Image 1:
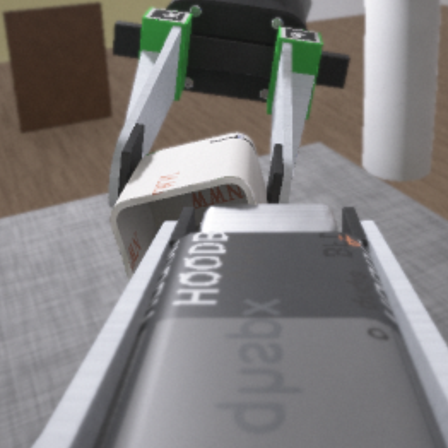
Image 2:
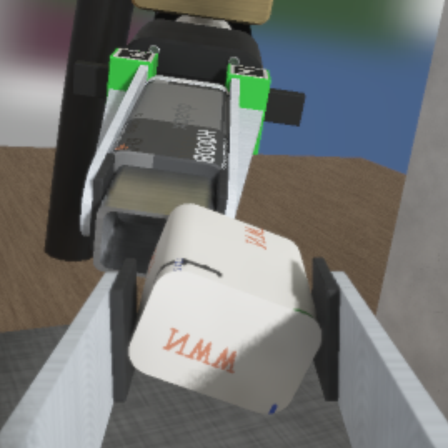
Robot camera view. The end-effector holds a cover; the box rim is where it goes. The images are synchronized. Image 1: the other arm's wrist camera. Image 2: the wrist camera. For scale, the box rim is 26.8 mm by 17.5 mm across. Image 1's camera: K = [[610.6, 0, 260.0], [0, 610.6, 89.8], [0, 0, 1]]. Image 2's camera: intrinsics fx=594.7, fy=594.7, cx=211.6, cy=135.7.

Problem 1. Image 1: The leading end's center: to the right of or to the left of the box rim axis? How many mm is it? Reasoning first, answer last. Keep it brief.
Leading end at (188, 235), box rim at (268, 244)
Gap along the axis ≈ 3.7 mm
Pushed straight on, it lands at (186, 242)
Its miss has a component of 81.4 px to the left
Scale that way ≈ 4.83 px/mm
Offset = 81.4 / 4.83 = 16.9 mm
So: 16.9 mm left
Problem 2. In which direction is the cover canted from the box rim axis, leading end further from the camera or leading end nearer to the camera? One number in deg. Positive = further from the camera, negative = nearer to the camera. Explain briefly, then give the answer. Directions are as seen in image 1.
Leading end at (188, 235)
30 mm back along its center line: (202, 183)
If it were straight, that would be at (203, 191)
The difference has a component of 8.8 px nearer to the camera
At about 3.68 px/mm, that's 8.8 / 3.68 = 2.4 mm
Its back end leans asin(2.4 / 30) = 5° that way, so its leading end points further from the camera
So: 5
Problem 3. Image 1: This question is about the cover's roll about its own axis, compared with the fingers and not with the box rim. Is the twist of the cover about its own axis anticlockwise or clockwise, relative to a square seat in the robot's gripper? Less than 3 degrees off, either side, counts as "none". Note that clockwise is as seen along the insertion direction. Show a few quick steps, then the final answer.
Across its leading end, its midline runs from (118, 252) to (260, 219)
Square in the fingers, that would run from (115, 225) to (261, 246)
So it's rolled about 23° clockwise
So: Clockwise
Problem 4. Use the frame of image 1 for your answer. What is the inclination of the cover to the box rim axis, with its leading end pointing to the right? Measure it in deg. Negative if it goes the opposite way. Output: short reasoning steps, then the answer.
Leading end at (188, 235)
30 mm back along its center line: (202, 183)
If it were straight, that would be at (203, 191)
The difference has a component of 2.3 px to the left
At about 3.83 px/mm, that's 2.3 / 3.83 = 0.6 mm
Its back end leans asin(0.6 / 30) = 1° that way, so its leading end points to the right
So: 1
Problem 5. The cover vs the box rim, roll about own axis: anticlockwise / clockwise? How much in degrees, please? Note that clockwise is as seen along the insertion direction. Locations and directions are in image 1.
14 degrees clockwise
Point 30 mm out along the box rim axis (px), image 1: (268, 198)
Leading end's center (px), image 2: (223, 263)
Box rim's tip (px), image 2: (151, 246)
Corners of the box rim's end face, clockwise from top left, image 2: (97, 205), (213, 221), (203, 285), (92, 270)
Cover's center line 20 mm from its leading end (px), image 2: (224, 311)
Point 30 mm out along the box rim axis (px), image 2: (131, 330)
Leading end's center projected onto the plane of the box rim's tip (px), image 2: (224, 254)
